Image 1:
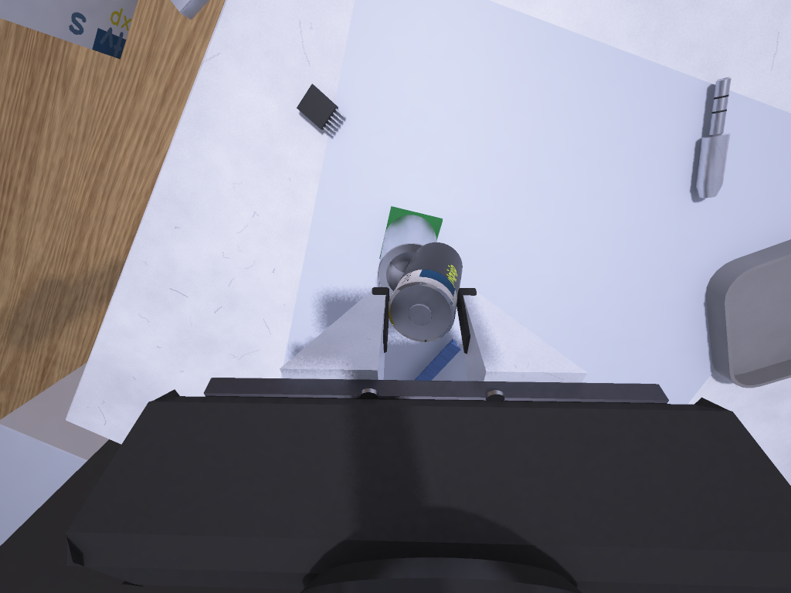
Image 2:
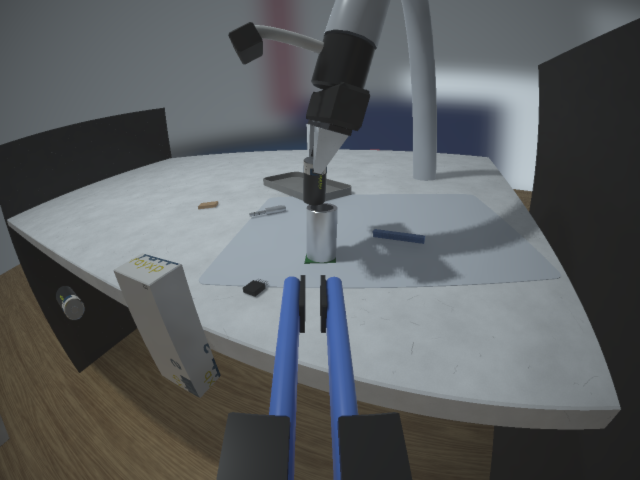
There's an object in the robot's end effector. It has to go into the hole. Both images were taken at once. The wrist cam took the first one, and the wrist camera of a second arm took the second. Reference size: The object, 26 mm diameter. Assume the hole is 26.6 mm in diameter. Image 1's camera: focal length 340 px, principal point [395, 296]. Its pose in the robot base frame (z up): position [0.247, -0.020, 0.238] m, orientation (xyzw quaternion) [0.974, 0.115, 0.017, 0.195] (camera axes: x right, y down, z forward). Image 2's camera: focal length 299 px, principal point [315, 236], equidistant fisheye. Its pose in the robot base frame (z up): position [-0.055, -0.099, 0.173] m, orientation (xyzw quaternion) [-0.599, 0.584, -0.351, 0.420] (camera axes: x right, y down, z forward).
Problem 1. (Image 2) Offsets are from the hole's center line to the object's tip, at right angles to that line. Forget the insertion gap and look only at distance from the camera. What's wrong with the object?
Too far from the camera.
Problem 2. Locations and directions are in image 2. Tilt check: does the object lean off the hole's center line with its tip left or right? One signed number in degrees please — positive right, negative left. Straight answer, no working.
-2
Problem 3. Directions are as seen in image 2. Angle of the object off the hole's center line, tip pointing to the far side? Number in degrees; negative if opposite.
+11
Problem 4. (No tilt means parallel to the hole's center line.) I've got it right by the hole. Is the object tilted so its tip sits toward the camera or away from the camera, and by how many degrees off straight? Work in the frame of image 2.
Tip away from the camera, 11°
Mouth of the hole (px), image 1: [411, 275]
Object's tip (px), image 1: [436, 266]
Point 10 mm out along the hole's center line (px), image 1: [411, 283]
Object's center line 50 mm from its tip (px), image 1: [420, 313]
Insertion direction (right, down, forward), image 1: [0.03, -0.45, 0.89]
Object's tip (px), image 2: [314, 200]
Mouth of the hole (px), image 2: [322, 207]
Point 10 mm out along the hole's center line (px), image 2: [322, 198]
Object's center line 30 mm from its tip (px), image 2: [314, 176]
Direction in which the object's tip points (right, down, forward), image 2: [-0.03, 0.81, 0.58]
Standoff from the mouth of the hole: 4.9 mm
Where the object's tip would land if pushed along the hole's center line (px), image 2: [314, 204]
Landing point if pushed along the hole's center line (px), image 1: [435, 263]
